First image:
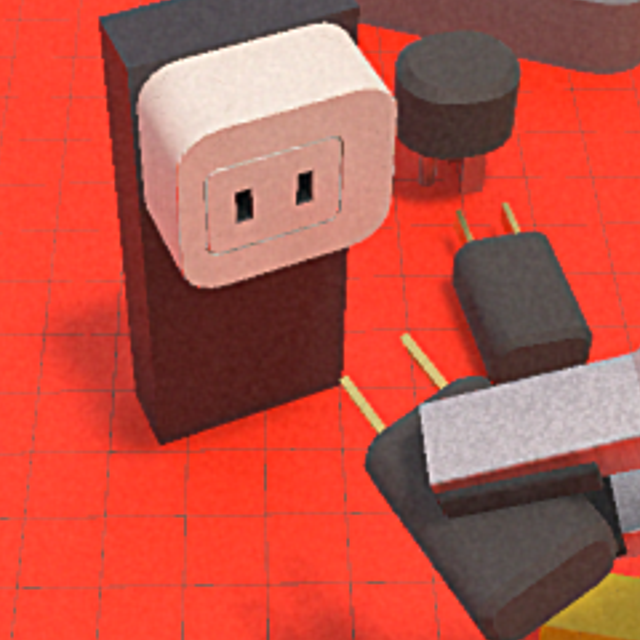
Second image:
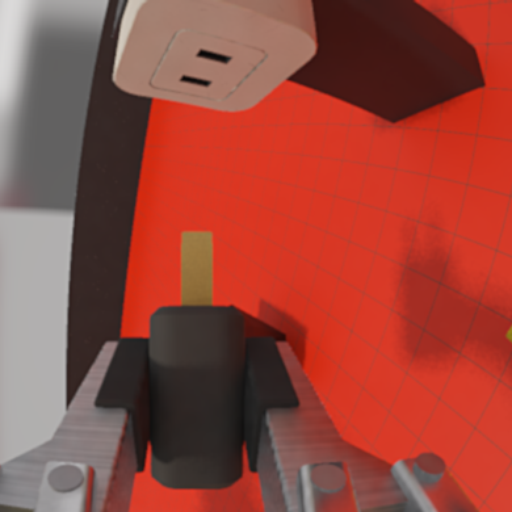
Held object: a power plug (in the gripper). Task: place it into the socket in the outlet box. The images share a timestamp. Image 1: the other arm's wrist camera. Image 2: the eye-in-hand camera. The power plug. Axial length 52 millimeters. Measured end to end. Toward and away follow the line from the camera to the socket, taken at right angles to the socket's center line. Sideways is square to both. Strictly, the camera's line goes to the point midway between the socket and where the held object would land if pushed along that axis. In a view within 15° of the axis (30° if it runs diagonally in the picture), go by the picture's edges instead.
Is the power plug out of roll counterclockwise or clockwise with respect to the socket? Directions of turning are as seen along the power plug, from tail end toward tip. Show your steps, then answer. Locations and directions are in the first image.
Across its tip, its midline runs from (343, 387) to (410, 340)
Matched to the socket, that would run from (341, 379) to (411, 348)
So it's rolled about 20° counterclockwise
Answer: Counterclockwise
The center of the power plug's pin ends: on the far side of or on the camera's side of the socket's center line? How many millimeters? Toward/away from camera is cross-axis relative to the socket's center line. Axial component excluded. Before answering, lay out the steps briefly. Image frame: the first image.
The first image: tip at (377, 363), socket at (274, 196)
The second image: tip at (196, 240), socket at (204, 69)
Let g be the gap along the axis, d the offset away from the first image's camera, and s the offset to the right in the first image
s ≈ 0.1 mm
In the first image it looks 34.0 mm out along the axis: 0.75 g + 0.66 d = 34.0
In the second image it looks -0.1 mm across the axis (right is positive): 1.0 d - 0.03 s = -0.1
Solving: g = 45.4 mm, d = -0.1 mm
Answer: 0.1 mm to the camera's side
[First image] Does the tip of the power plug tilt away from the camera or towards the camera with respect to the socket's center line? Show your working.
Tip at (377, 363)
50 mm back along its center line: (546, 583)
If it were straight, that would be at (518, 595)
The difference has a component of 6.1 px away from the camera
At about 2.85 px/mm, that's 6.1 / 2.85 = 2.1 mm
Its tail end leans asin(2.1 / 50) = 2° that way, so its tip points towards the camera
Answer: Towards
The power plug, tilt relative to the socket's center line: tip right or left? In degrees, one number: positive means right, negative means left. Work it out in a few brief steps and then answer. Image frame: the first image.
Tip at (377, 363)
50 mm back along its center line: (546, 583)
If it were straight, that would be at (518, 595)
The difference has a component of 30.9 px right
At about 6.5 px/mm, that's 30.9 / 6.5 = 4.8 mm
Its tail end leans asin(4.8 / 50) = 6° that way, so its tip points left
Answer: -6
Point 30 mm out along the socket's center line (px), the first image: (340, 304)
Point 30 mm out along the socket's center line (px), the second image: (199, 175)
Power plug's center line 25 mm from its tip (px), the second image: (196, 352)
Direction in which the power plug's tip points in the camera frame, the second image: [0.00, -1.00, 0.07]
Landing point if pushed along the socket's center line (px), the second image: (204, 69)
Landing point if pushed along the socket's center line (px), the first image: (274, 196)
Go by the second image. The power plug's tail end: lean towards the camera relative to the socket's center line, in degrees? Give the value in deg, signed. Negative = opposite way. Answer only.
+6
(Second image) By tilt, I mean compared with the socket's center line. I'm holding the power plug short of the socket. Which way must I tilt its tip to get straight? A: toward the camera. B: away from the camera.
A
